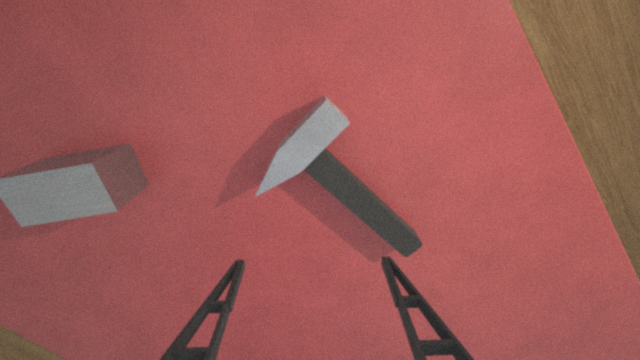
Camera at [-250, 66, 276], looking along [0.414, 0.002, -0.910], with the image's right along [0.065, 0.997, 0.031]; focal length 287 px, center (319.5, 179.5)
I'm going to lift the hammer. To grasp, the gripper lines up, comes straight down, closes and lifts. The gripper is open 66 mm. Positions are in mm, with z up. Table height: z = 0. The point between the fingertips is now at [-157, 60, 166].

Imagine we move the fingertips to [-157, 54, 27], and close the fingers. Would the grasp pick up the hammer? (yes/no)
no

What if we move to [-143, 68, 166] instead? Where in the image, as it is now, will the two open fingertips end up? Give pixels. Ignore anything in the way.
[266, 284] and [397, 281]

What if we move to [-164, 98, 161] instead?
[323, 239] and [456, 236]

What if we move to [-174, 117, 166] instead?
[364, 225] and [505, 222]

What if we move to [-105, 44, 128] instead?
[246, 287] and [343, 285]

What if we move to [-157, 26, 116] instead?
[208, 214] and [311, 212]

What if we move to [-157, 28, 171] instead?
[173, 276] and [315, 272]

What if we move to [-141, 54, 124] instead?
[253, 238] and [357, 236]

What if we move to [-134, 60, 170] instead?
[250, 305] and [382, 301]
